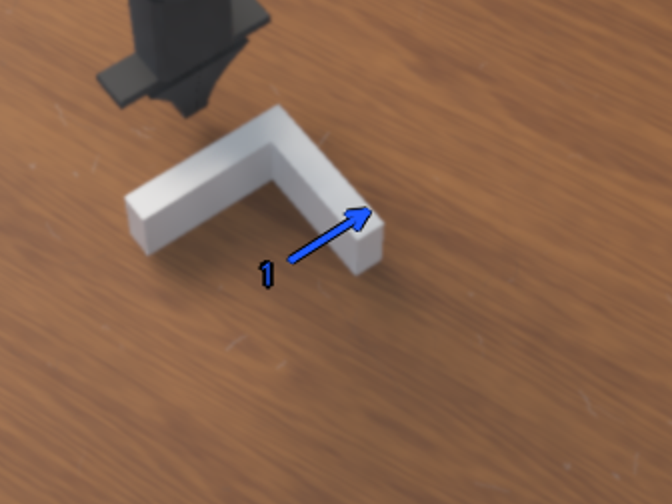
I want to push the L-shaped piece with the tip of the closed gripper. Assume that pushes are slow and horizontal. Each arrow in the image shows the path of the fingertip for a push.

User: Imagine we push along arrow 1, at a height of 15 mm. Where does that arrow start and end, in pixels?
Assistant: From [291, 259] to [366, 212]

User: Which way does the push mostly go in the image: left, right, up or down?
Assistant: right

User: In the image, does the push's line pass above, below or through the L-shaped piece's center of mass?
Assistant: Below it

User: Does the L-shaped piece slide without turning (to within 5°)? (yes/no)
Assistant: no
